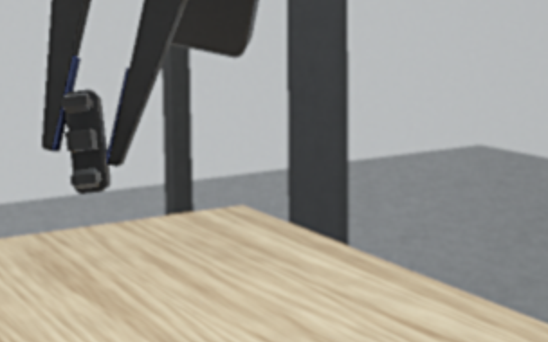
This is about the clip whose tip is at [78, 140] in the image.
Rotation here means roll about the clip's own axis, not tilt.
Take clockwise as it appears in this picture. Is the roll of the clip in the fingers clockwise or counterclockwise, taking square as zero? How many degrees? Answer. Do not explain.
20° counterclockwise
